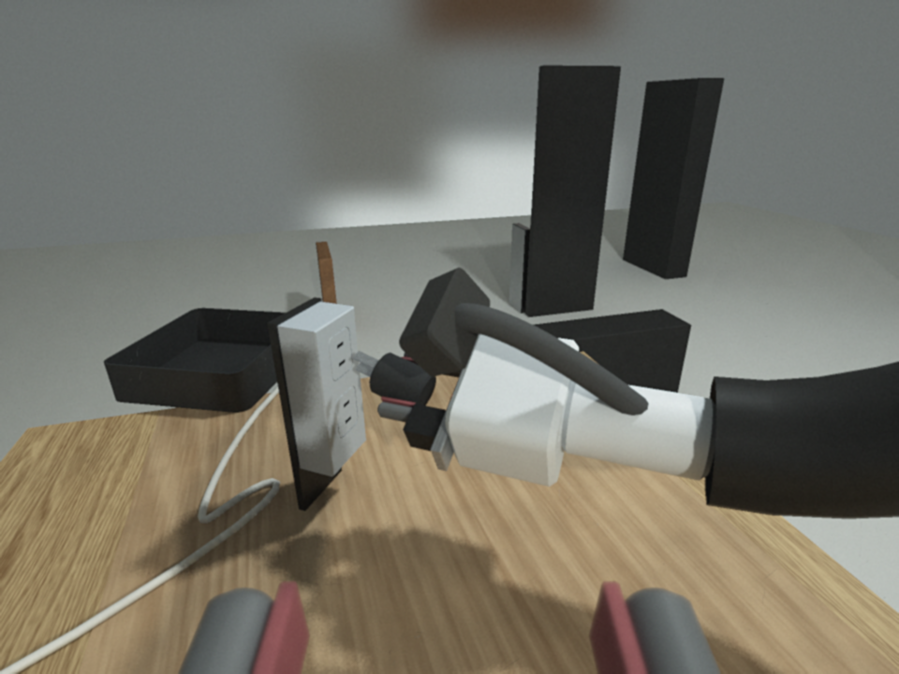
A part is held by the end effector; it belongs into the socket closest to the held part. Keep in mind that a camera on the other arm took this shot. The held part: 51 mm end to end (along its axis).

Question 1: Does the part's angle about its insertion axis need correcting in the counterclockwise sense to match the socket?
No.
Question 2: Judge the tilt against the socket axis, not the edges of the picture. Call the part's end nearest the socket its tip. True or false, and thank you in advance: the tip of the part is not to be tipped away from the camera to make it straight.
False
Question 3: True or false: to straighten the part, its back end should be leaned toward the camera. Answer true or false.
true
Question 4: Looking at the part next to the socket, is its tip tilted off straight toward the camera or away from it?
Its tip is tilted off toward the camera.
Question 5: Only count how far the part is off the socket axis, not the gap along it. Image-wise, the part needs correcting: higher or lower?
Higher
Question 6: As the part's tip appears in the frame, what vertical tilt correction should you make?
Tip tilted down
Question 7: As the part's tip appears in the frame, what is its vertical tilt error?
Tip tilted up
